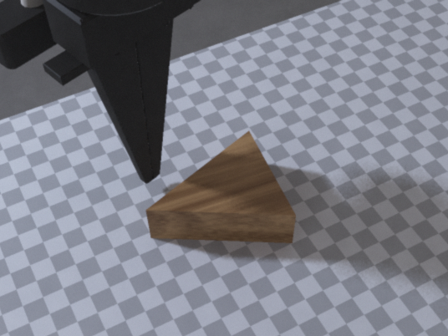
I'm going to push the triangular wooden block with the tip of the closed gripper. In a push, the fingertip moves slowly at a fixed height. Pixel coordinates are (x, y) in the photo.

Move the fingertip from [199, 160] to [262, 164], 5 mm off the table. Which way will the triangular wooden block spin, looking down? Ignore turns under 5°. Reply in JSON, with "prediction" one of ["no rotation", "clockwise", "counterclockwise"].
{"prediction": "clockwise"}
